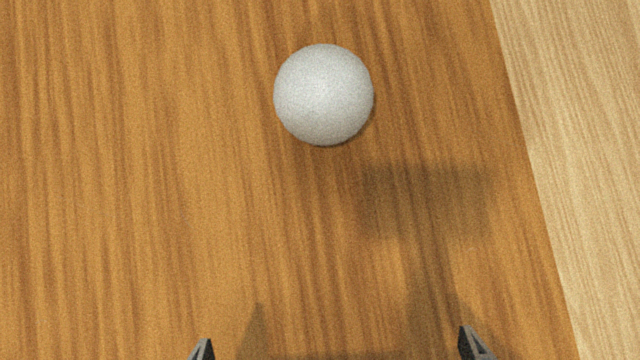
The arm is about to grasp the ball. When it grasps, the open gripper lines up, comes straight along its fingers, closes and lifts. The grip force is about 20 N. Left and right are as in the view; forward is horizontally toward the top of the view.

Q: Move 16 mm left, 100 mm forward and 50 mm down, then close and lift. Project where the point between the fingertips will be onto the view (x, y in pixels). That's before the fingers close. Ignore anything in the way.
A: (299, 105)

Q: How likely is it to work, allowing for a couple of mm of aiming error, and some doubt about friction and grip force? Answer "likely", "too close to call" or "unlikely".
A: likely

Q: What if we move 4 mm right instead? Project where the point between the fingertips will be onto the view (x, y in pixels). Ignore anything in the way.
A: (346, 342)

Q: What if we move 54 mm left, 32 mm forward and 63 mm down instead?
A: (220, 251)

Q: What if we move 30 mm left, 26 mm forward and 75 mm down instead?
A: (273, 263)
